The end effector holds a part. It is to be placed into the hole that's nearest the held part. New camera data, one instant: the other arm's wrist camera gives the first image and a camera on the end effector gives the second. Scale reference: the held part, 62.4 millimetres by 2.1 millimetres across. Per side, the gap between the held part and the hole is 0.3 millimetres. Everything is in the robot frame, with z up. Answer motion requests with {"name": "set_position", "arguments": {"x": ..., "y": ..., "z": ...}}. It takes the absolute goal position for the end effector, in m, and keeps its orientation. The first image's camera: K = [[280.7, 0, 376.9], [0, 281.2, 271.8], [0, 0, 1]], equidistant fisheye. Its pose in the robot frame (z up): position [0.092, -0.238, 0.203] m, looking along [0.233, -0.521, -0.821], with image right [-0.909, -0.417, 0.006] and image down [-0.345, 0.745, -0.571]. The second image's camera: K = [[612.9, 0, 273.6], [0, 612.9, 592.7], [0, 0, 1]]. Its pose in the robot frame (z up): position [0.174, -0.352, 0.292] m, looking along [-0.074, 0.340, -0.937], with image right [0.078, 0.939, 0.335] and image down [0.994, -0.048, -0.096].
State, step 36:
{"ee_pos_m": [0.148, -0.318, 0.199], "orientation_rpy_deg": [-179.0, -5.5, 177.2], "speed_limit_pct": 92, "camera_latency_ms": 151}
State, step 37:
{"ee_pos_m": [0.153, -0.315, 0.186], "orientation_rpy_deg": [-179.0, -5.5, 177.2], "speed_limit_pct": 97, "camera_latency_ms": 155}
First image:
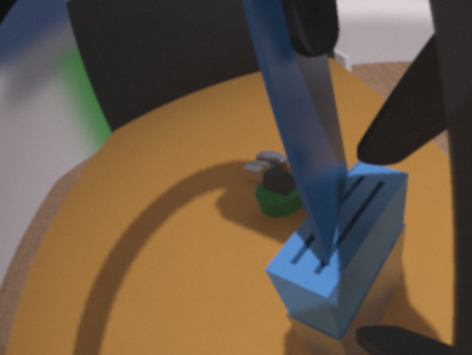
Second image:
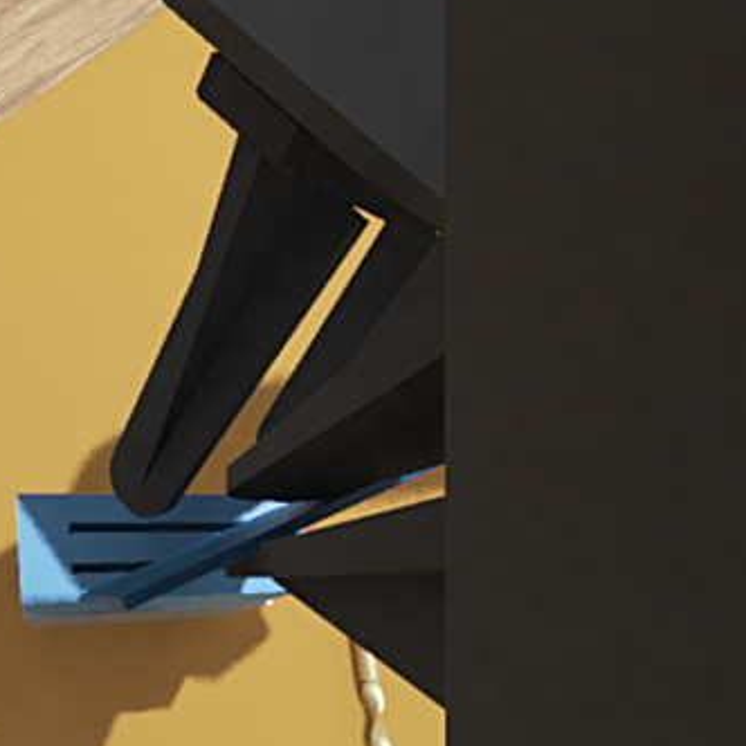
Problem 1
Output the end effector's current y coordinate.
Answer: -0.315 m
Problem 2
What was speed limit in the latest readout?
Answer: 97%
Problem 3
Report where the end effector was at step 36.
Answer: [0.148, -0.318, 0.199]
